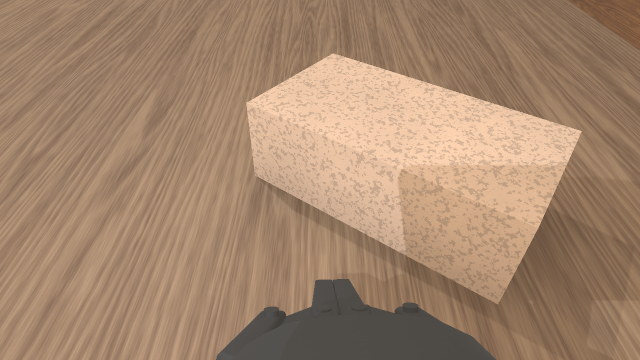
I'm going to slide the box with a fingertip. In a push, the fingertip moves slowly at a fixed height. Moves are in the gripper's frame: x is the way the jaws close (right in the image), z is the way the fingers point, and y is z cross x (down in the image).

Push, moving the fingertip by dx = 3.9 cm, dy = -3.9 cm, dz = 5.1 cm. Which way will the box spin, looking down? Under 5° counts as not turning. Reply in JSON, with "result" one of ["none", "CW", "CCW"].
{"result": "CCW"}

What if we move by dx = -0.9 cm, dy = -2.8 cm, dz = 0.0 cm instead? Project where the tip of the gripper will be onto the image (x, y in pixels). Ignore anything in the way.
[306, 232]

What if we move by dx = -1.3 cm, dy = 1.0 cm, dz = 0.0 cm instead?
[299, 330]

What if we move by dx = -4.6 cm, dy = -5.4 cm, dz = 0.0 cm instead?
[206, 165]
